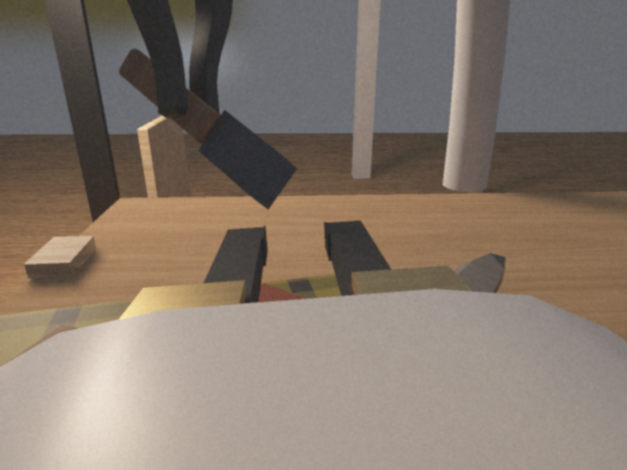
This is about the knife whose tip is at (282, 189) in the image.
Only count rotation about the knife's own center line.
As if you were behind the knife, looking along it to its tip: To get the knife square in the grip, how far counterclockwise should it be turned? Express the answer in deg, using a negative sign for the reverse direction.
-13
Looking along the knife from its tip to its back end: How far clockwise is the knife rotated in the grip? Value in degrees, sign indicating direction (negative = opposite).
13
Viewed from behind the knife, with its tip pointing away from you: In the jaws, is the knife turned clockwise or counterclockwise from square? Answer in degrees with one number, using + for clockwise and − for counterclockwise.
-13
